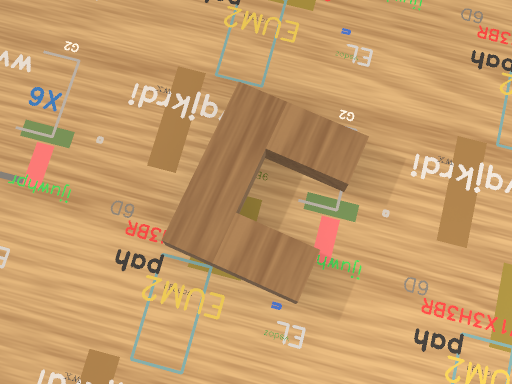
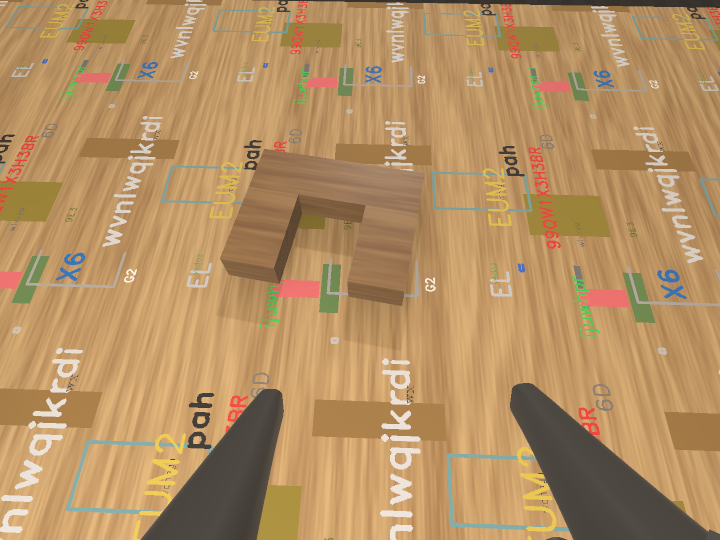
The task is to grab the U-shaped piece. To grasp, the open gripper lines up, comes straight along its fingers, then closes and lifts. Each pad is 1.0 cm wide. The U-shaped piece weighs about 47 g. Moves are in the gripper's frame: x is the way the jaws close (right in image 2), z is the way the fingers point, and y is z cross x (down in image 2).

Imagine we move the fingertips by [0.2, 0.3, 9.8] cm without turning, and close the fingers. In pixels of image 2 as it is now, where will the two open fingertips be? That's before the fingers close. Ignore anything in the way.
[317, 275] and [447, 272]

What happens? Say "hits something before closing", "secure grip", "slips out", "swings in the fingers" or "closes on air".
secure grip

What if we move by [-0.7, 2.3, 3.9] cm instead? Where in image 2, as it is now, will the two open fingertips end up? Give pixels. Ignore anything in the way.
[285, 388] and [452, 384]

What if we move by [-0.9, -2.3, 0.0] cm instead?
[238, 328] and [483, 322]
